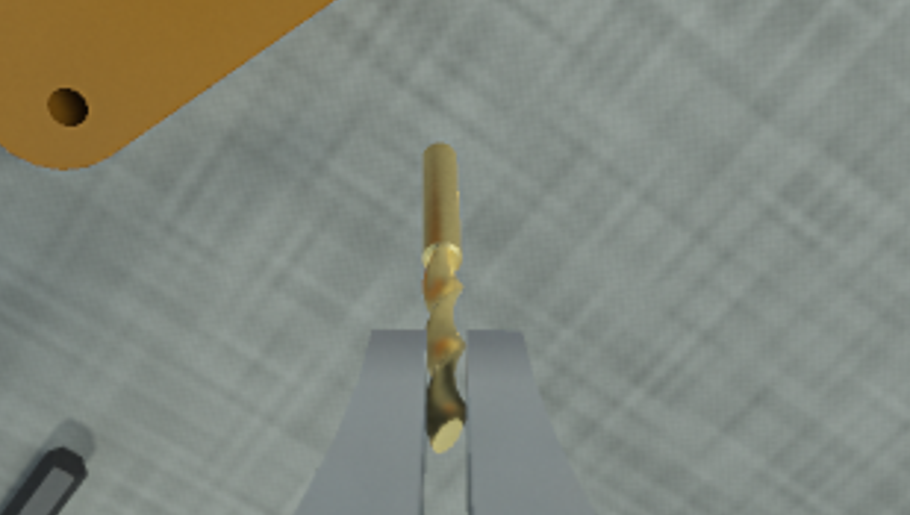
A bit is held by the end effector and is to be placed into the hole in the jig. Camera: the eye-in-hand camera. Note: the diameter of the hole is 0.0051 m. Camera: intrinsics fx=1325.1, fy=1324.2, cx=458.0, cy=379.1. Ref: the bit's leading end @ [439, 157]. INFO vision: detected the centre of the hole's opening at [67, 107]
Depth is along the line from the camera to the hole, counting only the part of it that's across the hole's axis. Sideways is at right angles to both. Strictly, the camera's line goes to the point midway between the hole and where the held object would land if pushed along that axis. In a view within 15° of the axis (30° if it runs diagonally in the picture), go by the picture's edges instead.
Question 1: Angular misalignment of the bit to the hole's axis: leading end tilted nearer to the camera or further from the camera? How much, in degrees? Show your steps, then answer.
Leading end at [439, 157]
50 mm back along its center line: [446, 396]
If it were straight, that would be at [434, 361]
The difference has a component of 29.8 px further from the camera
At about 9.29 px/mm, that's 29.8 / 9.29 = 3.2 mm
Its rear end leans asin(3.2 / 50) = 4° that way, so its leading end points nearer to the camera
Final answer: Nearer, 4°

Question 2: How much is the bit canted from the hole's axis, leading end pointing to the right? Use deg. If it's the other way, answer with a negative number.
-3

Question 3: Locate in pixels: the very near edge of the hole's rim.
[72, 89]

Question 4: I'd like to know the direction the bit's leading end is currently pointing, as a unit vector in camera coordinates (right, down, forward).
[-0.02, -0.59, 0.81]

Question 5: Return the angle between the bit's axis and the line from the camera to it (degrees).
27°

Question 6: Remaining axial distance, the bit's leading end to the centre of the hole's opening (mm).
5.5 mm

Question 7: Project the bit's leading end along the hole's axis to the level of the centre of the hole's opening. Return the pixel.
[439, 140]

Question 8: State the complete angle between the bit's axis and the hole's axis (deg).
5°
